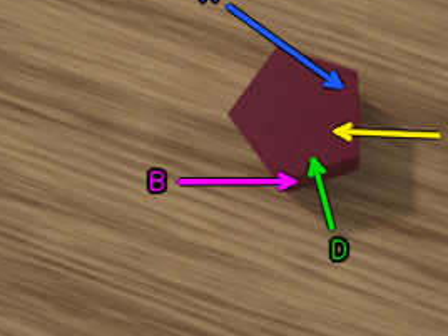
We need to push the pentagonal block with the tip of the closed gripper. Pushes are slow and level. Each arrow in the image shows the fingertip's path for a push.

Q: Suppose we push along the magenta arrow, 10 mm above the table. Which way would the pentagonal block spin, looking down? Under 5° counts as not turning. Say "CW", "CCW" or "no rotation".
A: CCW
